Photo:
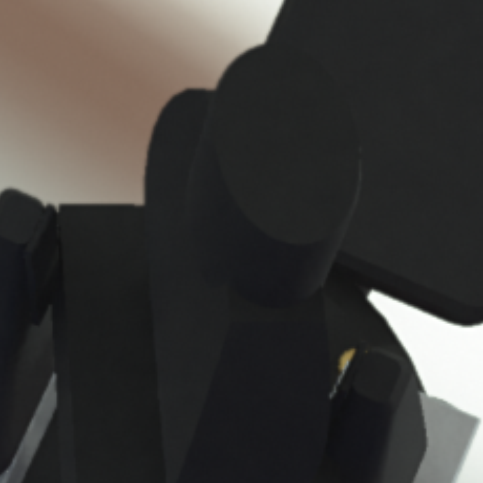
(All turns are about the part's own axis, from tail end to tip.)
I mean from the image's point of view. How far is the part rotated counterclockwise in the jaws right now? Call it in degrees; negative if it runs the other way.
27

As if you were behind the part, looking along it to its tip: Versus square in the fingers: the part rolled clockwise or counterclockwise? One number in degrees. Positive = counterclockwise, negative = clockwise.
-27

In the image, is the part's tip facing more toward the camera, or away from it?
Toward
